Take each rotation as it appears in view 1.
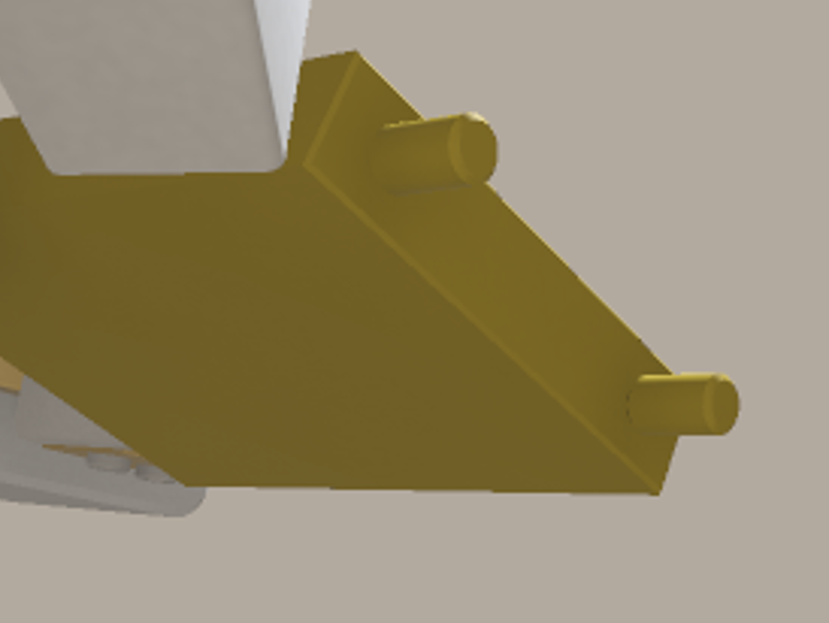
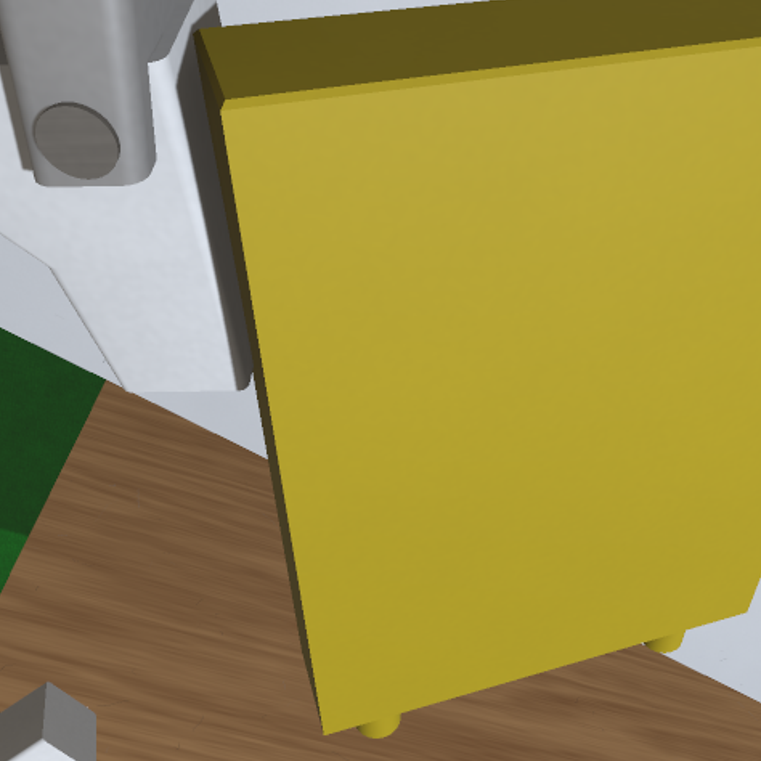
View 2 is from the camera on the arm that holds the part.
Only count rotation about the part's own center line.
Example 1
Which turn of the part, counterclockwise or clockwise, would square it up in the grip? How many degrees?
19 degrees counterclockwise

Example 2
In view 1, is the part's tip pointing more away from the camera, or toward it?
Toward

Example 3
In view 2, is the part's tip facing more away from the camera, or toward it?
Away
